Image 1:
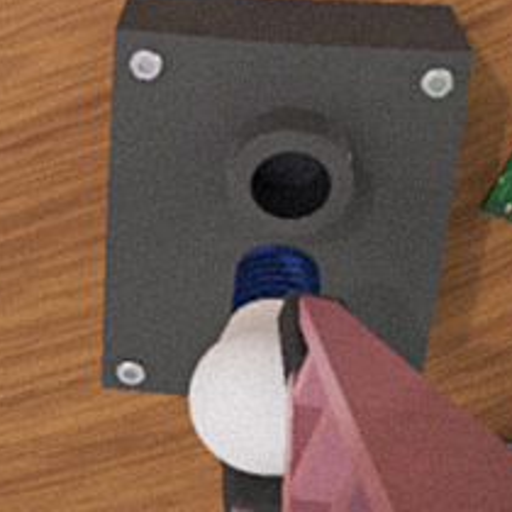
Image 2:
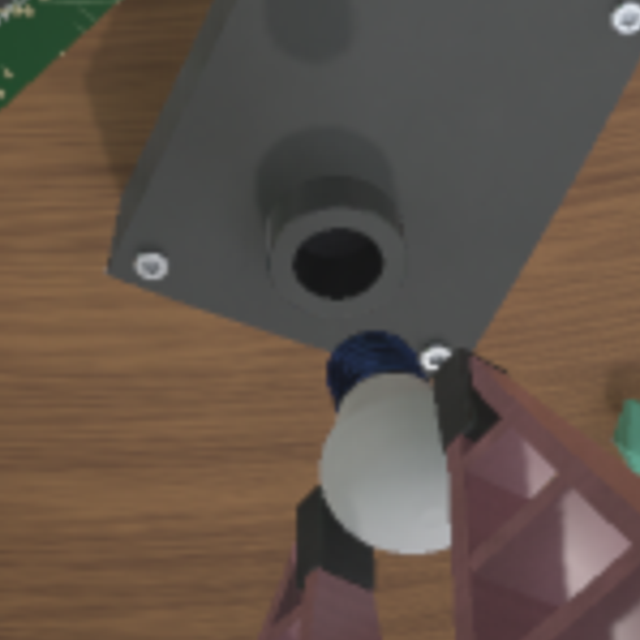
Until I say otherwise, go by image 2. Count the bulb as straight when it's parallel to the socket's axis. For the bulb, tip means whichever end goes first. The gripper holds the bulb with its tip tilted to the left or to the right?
The tip is tilted to the left.
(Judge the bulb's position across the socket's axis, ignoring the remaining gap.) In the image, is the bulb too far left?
No
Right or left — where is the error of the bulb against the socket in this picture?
Right
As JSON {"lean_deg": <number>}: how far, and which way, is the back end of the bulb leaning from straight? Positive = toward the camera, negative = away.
{"lean_deg": 8}
